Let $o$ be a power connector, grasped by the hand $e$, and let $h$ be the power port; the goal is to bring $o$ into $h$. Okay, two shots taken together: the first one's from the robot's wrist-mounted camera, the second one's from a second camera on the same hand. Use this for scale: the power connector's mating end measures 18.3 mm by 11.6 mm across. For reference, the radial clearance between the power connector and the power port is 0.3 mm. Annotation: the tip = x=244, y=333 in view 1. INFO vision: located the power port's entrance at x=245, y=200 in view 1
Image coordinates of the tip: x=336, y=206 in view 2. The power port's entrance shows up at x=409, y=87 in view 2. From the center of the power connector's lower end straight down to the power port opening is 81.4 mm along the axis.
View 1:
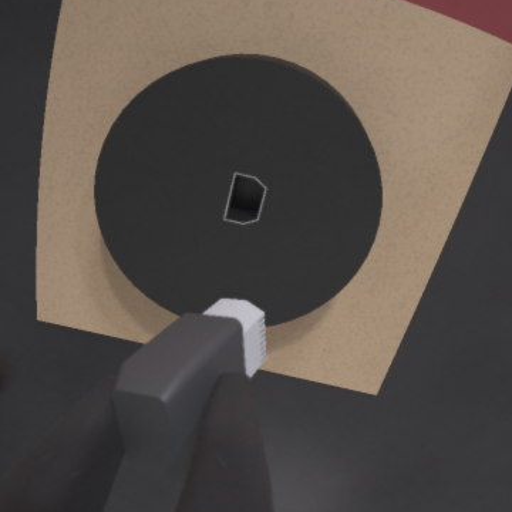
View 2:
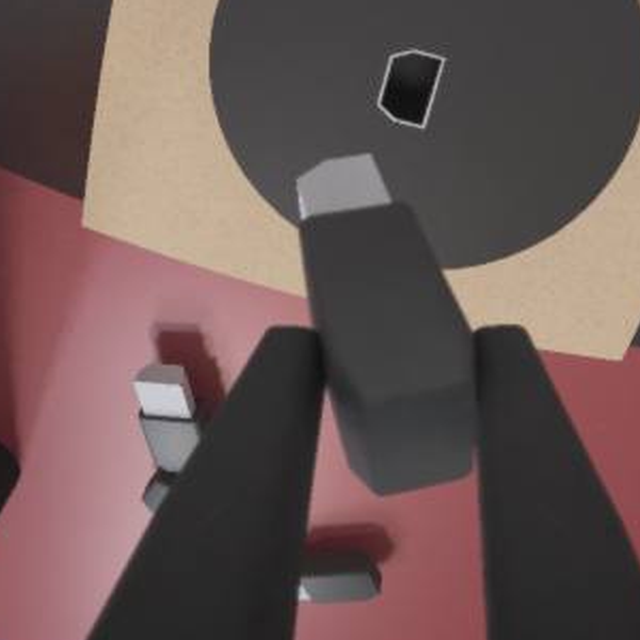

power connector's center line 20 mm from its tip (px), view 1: x=210, y=368
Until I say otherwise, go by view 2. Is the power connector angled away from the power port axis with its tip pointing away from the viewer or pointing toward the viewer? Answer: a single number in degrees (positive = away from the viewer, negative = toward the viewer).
-5
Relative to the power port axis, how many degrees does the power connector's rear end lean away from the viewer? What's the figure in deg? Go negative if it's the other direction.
5
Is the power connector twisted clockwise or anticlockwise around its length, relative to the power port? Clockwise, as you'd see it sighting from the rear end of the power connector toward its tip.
anticlockwise
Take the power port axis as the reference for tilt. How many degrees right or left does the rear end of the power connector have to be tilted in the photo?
18° left.
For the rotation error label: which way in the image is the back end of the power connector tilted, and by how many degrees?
Right, 18°
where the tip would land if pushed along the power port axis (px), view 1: x=268, y=221
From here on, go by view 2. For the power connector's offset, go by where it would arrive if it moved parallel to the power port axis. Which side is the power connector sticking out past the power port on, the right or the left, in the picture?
left
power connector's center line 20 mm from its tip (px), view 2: x=364, y=288
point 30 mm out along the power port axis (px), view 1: x=235, y=228
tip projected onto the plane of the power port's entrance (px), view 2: x=375, y=53
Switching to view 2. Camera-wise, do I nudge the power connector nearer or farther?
farther
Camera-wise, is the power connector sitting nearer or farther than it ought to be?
nearer
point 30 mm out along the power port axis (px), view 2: x=404, y=132
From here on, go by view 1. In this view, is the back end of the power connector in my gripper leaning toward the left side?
Yes
